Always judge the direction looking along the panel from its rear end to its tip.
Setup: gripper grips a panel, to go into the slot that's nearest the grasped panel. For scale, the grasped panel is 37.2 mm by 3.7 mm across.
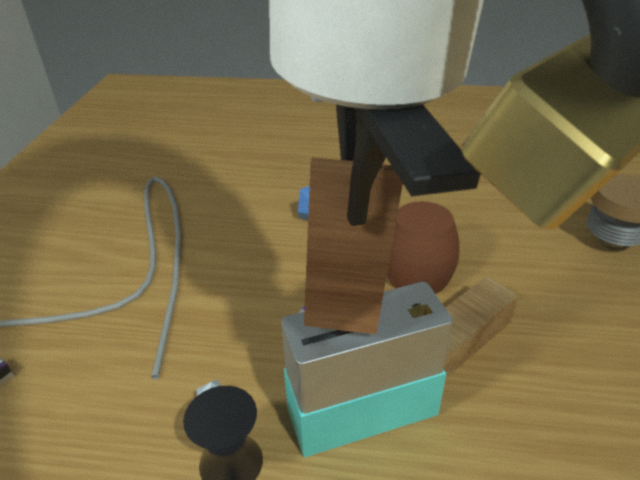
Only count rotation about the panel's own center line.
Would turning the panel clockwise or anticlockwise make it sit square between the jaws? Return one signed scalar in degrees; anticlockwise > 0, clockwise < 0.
21.0
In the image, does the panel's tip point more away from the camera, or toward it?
Away
